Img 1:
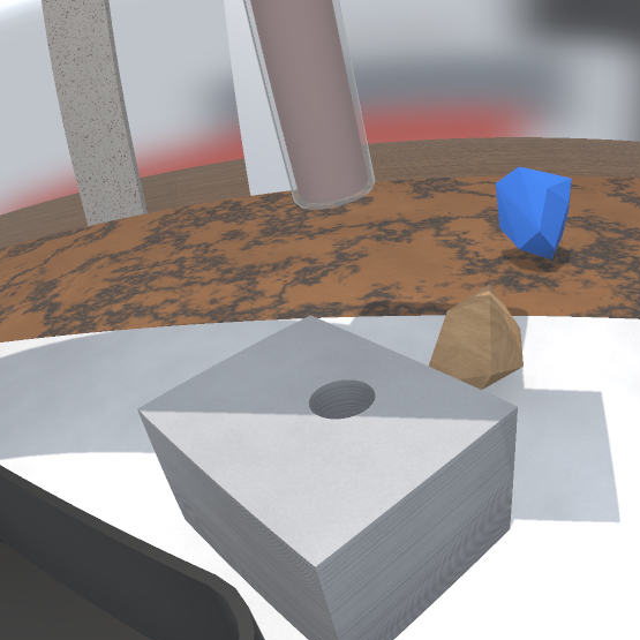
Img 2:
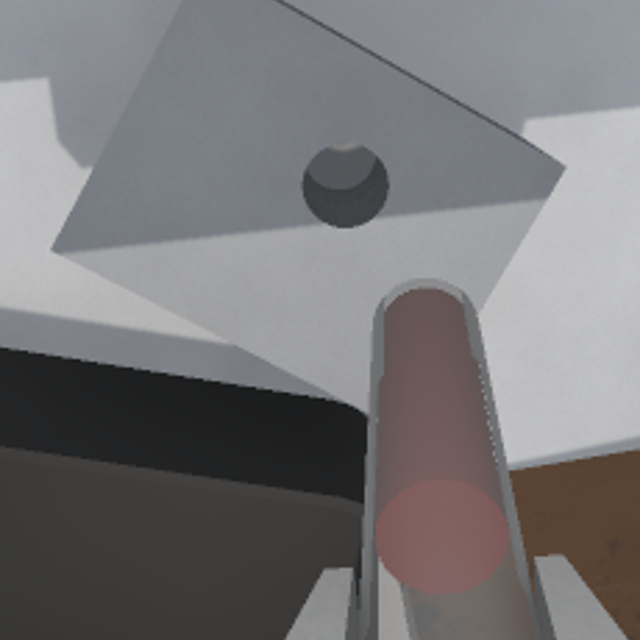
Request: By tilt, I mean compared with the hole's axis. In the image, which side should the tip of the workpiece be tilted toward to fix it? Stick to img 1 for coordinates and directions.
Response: Left
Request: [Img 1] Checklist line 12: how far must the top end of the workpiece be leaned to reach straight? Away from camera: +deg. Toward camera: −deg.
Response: 4°
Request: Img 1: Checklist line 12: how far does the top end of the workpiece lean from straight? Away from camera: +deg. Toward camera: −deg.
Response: -4°
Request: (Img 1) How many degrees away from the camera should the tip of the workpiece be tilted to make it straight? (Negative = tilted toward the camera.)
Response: -4°
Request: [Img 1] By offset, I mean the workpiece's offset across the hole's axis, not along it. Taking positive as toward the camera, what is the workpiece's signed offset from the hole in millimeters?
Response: +13.4 mm
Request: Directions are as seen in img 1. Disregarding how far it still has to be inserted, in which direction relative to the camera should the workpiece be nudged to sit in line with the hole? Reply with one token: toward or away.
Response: away
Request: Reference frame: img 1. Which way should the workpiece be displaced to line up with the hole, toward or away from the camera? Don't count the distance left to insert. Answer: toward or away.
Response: away
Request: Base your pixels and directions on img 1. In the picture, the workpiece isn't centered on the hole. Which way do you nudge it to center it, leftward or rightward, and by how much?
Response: Leftward, 4.6 mm
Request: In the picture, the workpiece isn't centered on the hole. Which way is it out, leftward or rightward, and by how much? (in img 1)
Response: Rightward, 4.6 mm
